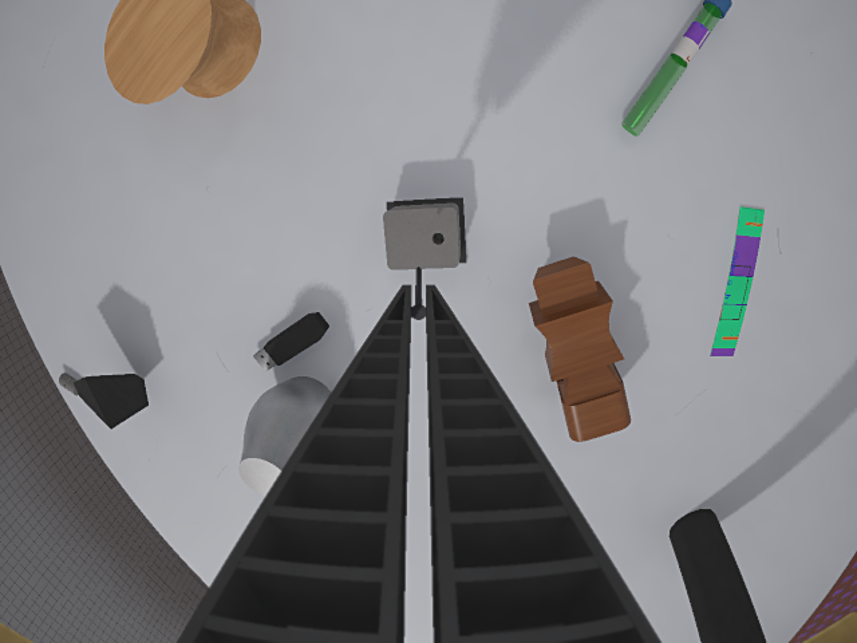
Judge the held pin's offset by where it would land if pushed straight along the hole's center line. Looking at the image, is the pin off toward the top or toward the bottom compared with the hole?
It's off toward the bottom of the image.
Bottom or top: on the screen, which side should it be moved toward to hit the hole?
top
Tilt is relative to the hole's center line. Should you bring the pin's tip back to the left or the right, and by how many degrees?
The right, 8°
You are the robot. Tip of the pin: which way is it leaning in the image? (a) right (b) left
b
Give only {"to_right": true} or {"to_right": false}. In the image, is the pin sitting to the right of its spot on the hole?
{"to_right": false}
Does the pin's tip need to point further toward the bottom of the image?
Yes
